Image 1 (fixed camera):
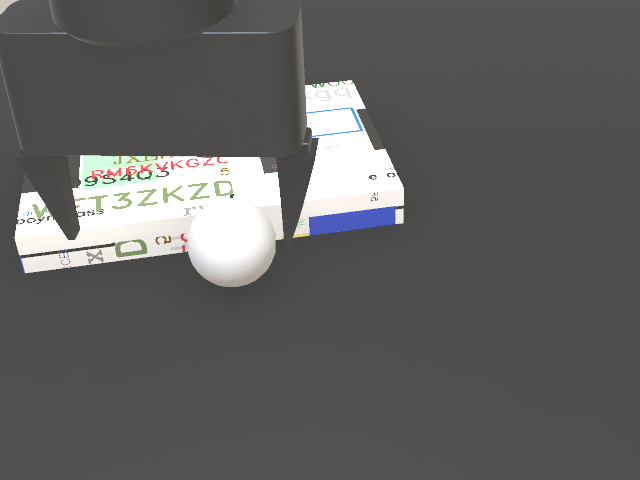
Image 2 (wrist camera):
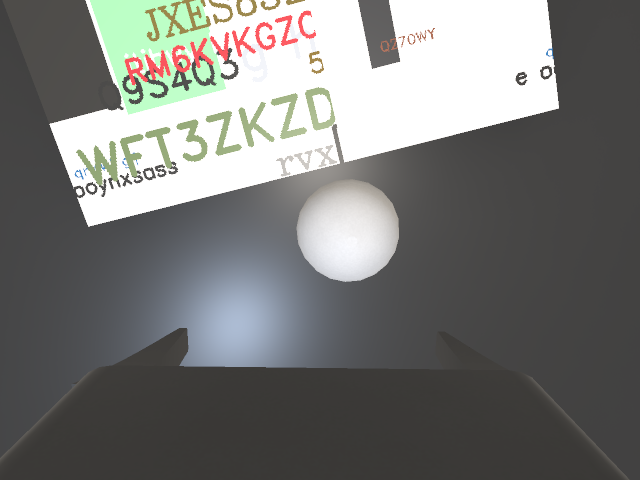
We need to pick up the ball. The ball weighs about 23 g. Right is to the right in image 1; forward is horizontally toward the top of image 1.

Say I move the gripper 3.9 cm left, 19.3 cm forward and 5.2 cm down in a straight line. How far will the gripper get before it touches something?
About 10.7 cm
